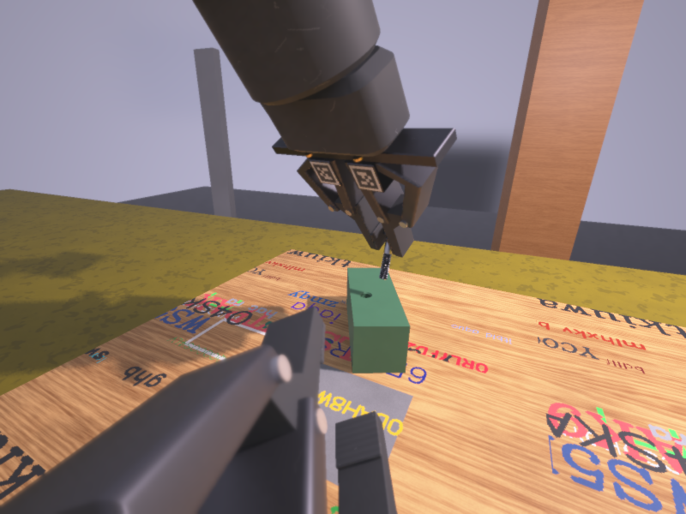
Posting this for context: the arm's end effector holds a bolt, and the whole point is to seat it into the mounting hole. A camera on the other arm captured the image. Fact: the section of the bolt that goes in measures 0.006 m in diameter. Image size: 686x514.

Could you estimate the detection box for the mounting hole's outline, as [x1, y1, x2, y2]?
[360, 292, 370, 297]

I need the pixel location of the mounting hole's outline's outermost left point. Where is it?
(360, 294)

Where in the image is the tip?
(382, 278)

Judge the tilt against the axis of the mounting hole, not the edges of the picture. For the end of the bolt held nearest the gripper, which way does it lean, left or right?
right

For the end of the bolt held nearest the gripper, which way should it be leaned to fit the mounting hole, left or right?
left

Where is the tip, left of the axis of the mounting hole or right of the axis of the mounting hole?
right

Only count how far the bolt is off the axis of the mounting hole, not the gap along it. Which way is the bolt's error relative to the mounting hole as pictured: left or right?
Right

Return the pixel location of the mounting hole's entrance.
(365, 294)

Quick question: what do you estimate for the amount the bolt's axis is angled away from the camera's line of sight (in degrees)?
75

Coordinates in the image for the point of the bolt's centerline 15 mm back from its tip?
(386, 257)

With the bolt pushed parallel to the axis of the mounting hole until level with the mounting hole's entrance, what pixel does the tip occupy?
(381, 296)

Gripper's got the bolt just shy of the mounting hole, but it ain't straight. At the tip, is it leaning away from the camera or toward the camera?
Toward

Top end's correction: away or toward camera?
toward

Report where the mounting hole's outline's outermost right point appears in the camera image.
(370, 295)

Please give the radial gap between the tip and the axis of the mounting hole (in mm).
11
